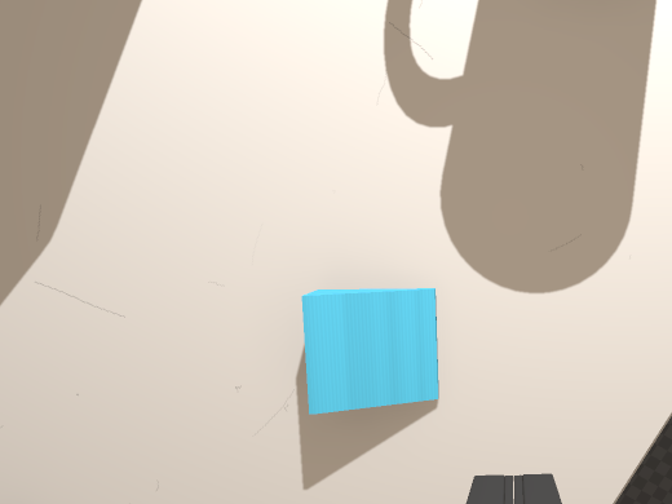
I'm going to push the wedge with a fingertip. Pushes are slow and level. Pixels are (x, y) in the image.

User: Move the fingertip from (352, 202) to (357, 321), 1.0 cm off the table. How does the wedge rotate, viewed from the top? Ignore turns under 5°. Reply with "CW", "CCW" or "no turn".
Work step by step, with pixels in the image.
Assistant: In the image, it goes mostly down.
The center of mass is at (360, 348).
The push's line passes through the center of mass.
Pushing down, through the center of mass, slides it with almost no turn.
Answer: no turn
